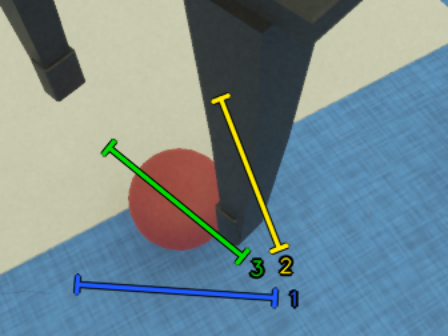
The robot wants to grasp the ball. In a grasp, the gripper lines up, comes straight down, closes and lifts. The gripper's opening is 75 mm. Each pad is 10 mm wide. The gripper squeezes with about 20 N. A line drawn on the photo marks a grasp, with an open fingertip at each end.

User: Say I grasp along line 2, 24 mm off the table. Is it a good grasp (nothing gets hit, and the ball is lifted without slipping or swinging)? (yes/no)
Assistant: no
